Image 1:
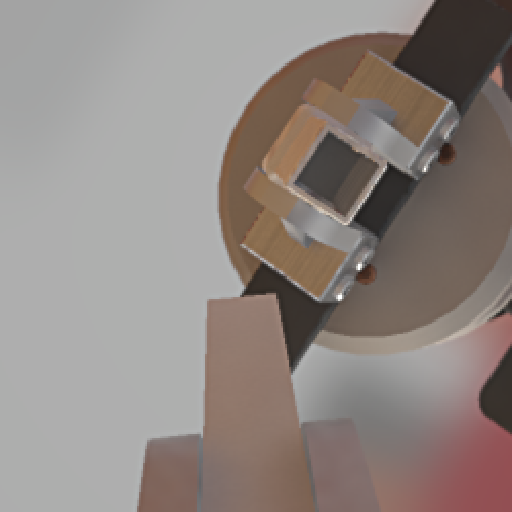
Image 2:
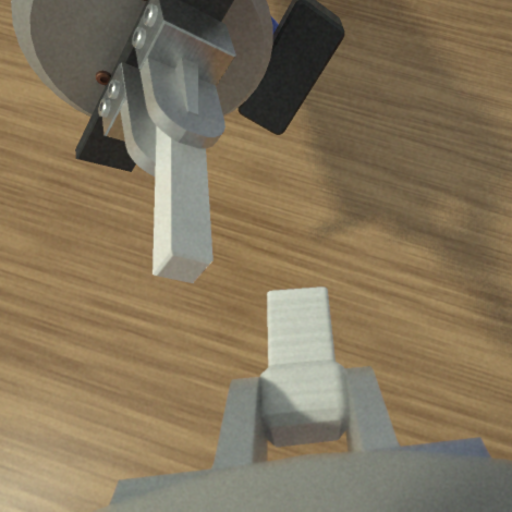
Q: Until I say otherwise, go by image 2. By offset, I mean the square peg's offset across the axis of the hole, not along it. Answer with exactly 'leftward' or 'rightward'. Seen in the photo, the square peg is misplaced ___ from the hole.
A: leftward
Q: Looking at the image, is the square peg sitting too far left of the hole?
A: Yes
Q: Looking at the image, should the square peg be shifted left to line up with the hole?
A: No
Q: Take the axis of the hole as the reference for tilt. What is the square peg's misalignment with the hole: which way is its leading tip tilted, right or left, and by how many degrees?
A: Right, 5.9 degrees
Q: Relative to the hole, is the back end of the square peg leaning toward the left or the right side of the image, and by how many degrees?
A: Toward the left side, 5.9 degrees
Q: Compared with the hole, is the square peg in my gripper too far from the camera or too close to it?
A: It's too far from the camera.
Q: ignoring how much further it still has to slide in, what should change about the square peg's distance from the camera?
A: make it closer
